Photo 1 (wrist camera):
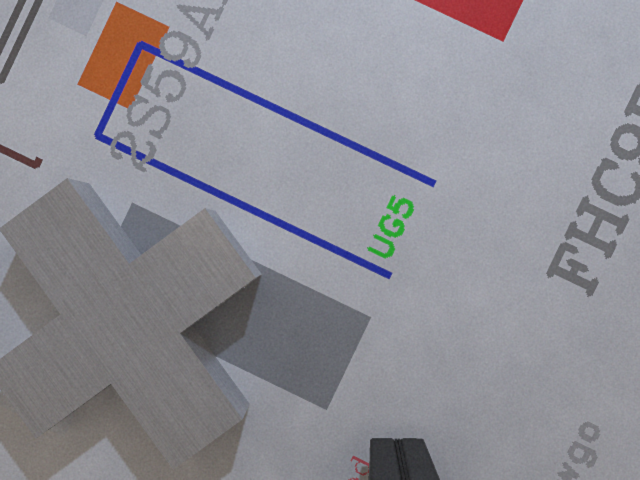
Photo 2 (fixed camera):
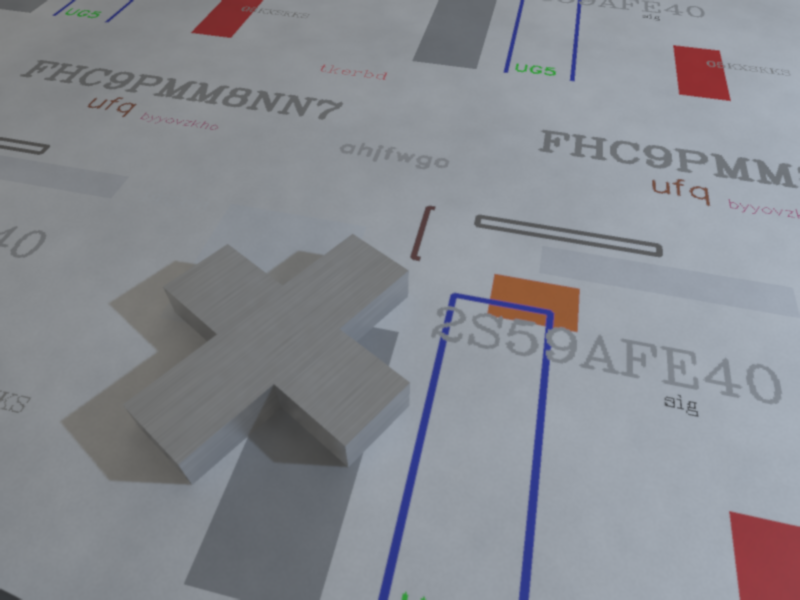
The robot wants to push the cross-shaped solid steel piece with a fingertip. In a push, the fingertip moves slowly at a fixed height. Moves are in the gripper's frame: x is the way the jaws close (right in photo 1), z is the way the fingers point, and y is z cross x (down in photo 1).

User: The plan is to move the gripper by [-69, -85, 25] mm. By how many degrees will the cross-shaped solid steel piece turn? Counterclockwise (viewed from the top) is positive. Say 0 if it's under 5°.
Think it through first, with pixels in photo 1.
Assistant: The push goes from [395, 465] to [182, 188].
In photo 1, it goes mostly up.
The center of mass is at [129, 319].
The push's line passes right of the center of mass.
Pushing up, right of the center of mass, turns it counterclockwise.
Answer: 44
